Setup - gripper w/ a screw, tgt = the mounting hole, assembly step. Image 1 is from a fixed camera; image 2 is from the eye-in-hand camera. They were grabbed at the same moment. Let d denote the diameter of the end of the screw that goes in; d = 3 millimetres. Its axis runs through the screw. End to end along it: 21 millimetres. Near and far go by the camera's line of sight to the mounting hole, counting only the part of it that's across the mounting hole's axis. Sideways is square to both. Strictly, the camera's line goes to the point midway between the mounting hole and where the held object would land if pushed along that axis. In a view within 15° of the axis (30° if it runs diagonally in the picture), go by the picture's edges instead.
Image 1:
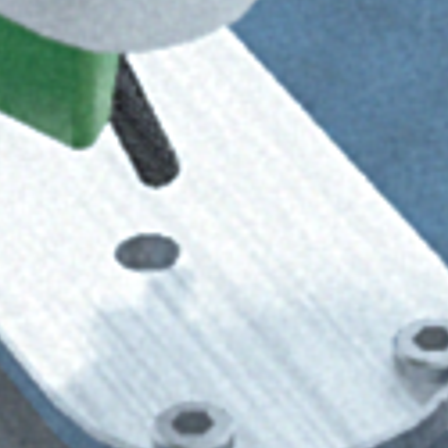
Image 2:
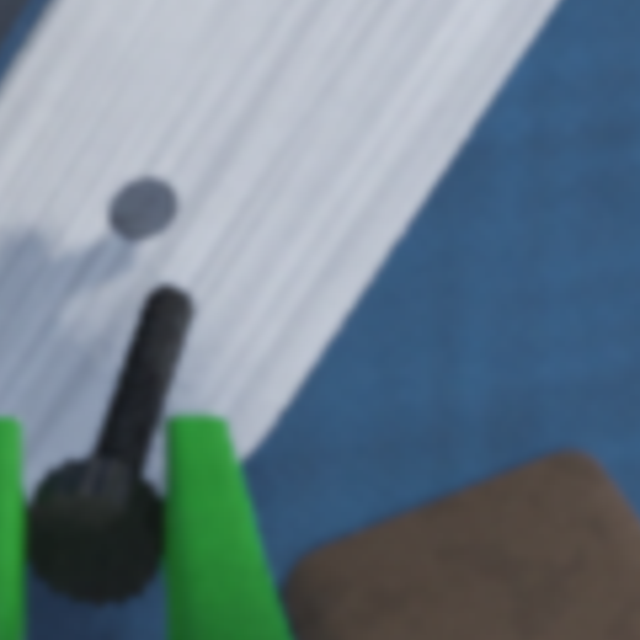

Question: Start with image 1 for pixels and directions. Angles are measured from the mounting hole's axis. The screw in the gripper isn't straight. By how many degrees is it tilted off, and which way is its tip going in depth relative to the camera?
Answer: 24°, tip away from the camera
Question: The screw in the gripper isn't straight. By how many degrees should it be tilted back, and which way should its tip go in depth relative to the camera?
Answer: 24°, tip toward the camera
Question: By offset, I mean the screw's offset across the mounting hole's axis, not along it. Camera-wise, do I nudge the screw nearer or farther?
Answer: farther
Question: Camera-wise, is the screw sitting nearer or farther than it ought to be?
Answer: nearer
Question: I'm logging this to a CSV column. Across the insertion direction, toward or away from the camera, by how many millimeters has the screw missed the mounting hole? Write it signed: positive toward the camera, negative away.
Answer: 1
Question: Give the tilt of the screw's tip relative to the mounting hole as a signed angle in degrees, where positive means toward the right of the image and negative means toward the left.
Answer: +13°
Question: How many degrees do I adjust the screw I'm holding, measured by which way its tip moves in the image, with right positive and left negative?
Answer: -13°
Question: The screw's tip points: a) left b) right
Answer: b
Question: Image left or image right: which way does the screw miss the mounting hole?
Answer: Image right
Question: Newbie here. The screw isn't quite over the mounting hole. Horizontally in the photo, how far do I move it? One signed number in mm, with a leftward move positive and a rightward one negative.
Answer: +1 mm
